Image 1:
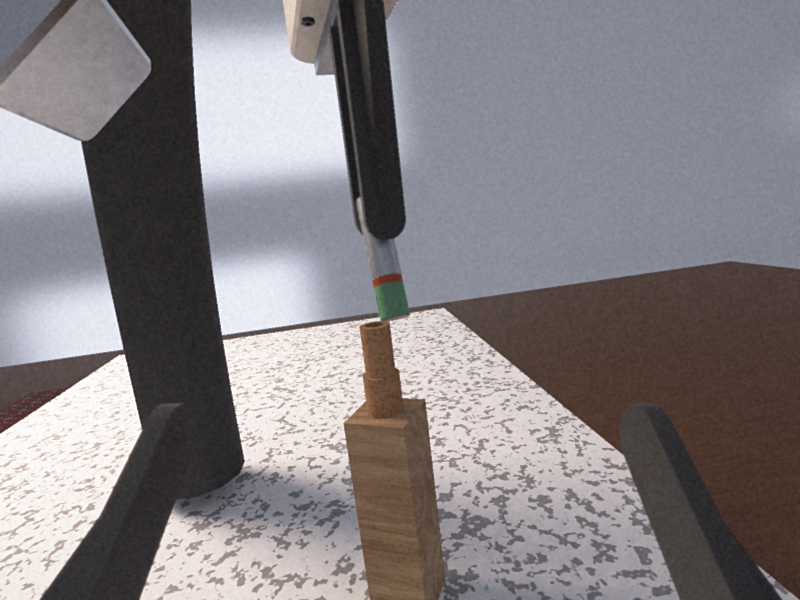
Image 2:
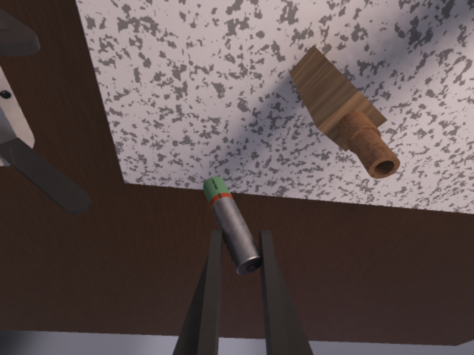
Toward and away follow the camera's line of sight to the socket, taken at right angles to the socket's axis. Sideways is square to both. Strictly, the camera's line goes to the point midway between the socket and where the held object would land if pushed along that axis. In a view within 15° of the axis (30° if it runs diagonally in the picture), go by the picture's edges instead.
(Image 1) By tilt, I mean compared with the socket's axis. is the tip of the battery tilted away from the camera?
no

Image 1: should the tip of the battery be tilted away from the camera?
yes

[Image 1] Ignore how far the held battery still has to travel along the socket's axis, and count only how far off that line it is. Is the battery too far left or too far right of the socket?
right

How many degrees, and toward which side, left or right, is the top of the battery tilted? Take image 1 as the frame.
4 degrees, left

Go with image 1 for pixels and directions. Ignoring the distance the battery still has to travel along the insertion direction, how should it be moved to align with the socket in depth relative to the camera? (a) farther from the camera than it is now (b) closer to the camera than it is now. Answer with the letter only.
a
